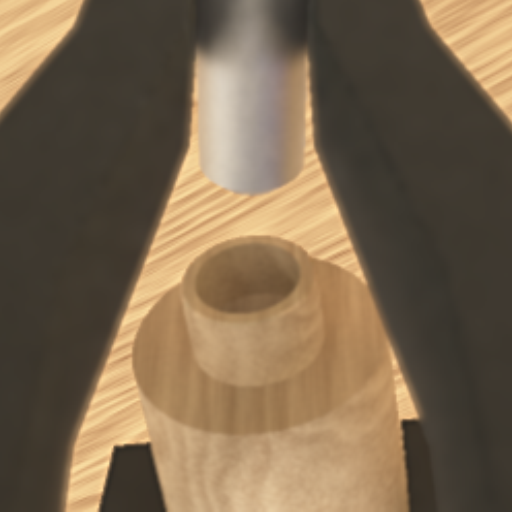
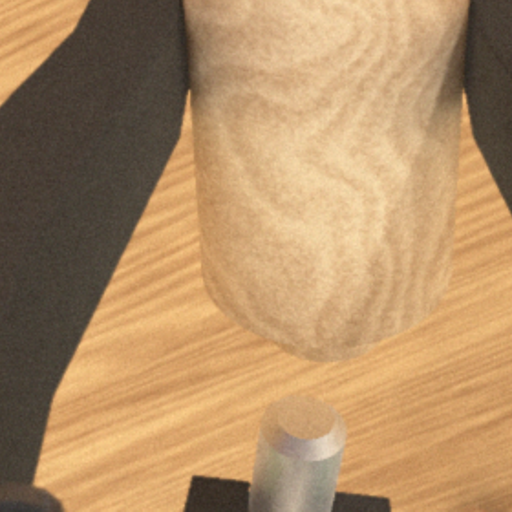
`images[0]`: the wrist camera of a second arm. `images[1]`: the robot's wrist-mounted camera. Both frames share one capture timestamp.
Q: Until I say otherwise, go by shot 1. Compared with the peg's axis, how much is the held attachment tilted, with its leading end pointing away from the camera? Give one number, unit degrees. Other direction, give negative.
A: 0

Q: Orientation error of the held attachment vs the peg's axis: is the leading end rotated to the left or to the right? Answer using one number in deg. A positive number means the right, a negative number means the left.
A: -8

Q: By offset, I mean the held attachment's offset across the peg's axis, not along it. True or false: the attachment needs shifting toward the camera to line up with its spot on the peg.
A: True

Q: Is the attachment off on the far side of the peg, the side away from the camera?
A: Yes
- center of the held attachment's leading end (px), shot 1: (247, 277)
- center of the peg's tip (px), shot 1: (251, 174)
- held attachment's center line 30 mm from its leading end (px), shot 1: (279, 452)
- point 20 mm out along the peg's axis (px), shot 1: (251, 307)
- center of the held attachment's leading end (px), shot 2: (326, 319)
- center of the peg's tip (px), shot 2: (305, 417)
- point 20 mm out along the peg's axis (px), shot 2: (326, 306)
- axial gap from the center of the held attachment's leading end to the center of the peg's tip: 17 mm
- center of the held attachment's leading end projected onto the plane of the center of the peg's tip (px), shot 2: (309, 409)
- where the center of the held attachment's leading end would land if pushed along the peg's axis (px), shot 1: (247, 166)
